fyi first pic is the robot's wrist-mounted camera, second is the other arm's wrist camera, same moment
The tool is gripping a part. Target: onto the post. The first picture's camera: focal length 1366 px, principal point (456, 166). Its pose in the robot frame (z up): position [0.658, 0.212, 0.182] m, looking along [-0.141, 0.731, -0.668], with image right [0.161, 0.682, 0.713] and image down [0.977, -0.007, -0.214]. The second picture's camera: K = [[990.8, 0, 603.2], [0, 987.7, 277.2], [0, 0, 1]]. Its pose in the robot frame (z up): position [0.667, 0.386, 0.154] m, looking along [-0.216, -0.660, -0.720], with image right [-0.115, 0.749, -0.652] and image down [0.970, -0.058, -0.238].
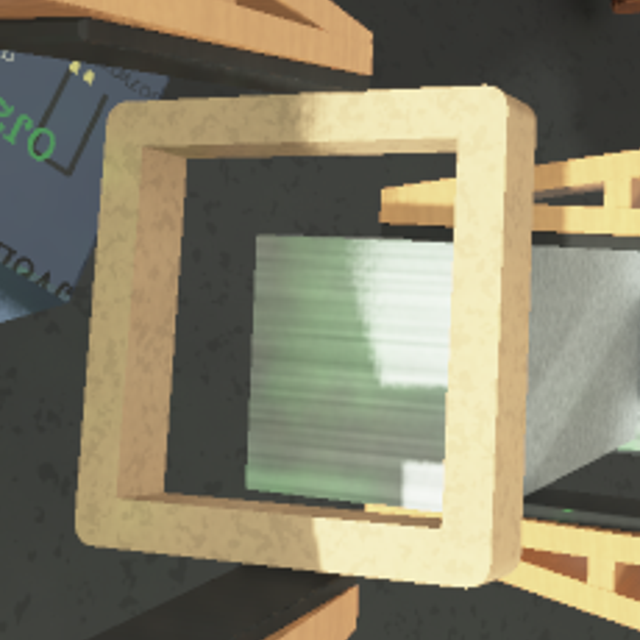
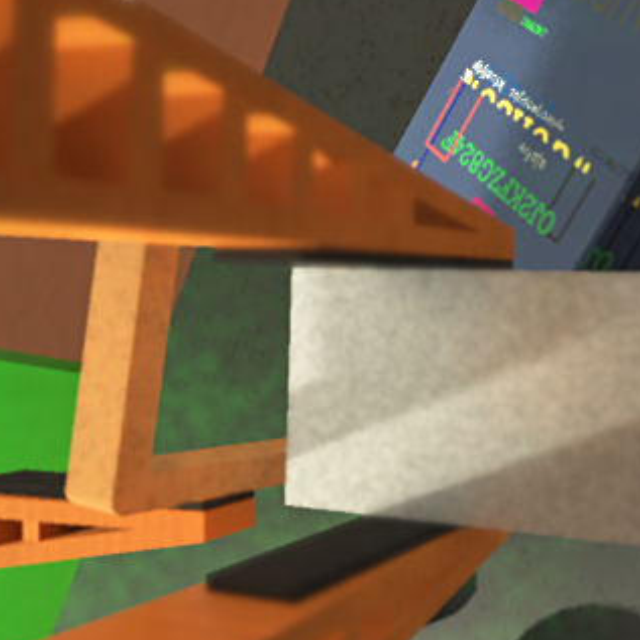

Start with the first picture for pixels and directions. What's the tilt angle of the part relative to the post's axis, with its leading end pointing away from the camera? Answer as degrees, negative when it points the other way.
-1
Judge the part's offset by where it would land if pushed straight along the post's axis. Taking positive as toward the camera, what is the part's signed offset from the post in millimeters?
+2.2 mm
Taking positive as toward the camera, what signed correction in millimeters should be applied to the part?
-2.2 mm
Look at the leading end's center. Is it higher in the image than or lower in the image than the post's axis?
higher
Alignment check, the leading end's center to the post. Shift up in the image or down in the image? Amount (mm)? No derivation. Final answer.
4.1 mm down
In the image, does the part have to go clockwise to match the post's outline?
Yes.
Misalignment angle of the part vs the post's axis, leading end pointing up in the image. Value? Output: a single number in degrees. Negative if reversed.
-6
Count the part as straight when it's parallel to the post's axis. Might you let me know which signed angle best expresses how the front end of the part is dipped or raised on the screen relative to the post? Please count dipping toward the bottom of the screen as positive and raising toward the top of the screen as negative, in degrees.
+6°
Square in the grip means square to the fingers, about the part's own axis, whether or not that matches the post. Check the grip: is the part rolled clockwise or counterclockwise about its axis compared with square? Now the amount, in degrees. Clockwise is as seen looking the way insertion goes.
2° counterclockwise
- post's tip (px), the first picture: (365, 370)
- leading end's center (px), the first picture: (321, 327)
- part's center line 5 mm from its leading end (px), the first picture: (290, 324)
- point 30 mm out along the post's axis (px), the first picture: (174, 407)
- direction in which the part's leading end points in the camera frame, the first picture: [0.40, 0.15, 0.91]
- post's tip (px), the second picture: (357, 377)
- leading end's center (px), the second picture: (266, 332)
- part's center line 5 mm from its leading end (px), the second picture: (231, 327)
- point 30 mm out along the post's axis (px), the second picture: (144, 364)
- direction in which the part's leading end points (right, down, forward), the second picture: [0.92, 0.11, -0.38]
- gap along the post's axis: 11.2 mm
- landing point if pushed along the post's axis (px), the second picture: (352, 336)
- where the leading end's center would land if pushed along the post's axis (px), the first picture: (380, 320)
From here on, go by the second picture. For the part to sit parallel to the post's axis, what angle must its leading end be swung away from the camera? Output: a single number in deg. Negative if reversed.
1
